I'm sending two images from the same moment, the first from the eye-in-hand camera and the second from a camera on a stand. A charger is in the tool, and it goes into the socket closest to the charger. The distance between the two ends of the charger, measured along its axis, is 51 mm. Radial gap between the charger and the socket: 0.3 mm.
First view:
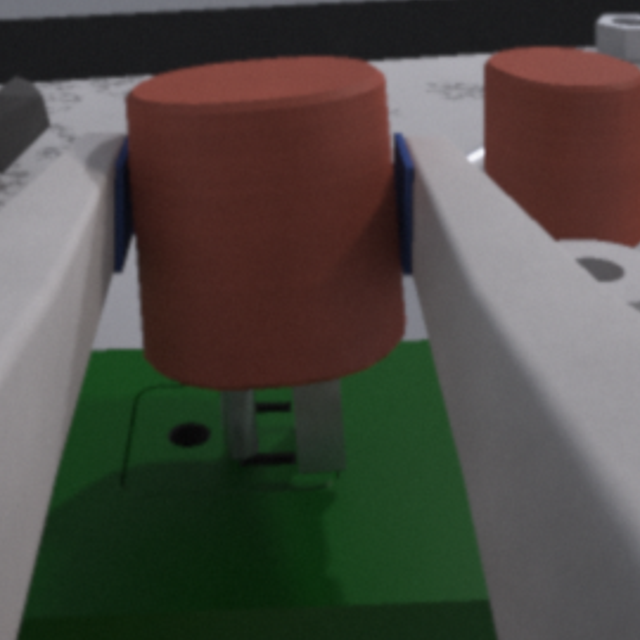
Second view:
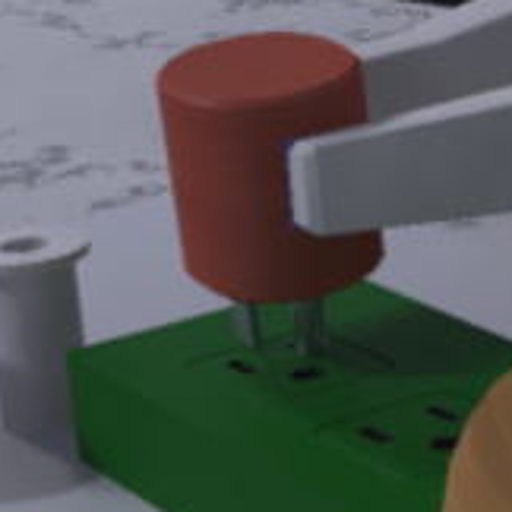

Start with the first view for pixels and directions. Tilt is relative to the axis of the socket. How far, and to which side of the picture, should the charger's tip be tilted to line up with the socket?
4° to the left
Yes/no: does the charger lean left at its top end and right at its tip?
yes
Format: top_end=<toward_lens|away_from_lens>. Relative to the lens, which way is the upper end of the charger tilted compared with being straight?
top_end=away_from_lens
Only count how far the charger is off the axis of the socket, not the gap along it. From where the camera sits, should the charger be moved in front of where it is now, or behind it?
behind
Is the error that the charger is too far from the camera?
No
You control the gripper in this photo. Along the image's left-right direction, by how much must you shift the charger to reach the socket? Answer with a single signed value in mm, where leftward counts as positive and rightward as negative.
+7.5 mm
